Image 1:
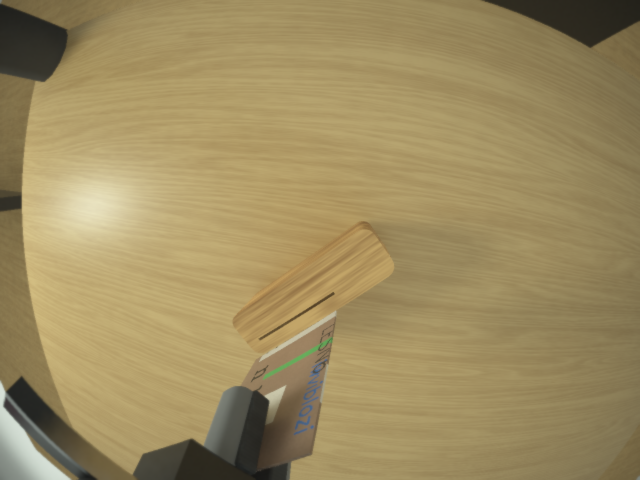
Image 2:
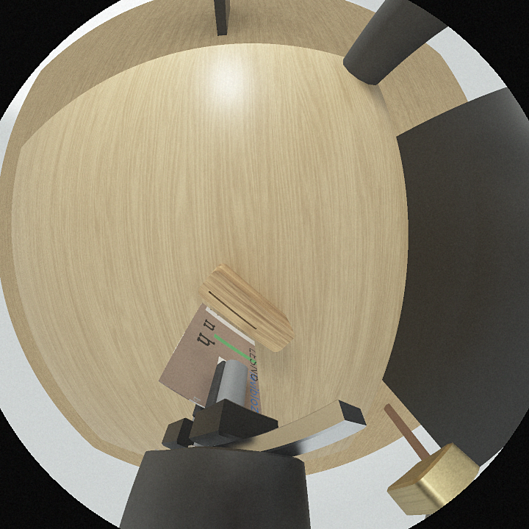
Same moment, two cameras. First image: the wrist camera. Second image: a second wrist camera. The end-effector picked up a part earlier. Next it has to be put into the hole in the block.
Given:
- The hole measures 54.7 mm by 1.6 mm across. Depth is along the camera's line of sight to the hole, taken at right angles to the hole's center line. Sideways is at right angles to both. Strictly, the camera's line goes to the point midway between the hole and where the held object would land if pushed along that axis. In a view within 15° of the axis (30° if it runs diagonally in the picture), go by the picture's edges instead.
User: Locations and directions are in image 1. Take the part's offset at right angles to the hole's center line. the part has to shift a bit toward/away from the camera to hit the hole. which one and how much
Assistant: toward, 2.0 mm

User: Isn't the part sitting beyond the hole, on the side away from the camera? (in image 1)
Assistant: Yes

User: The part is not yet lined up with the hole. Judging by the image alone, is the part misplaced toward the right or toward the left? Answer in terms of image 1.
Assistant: Toward the right

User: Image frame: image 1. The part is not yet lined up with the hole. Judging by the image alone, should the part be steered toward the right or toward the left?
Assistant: Toward the left

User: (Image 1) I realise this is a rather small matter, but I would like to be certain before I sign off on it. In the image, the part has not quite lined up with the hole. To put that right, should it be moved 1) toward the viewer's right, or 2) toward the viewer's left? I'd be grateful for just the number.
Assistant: 2
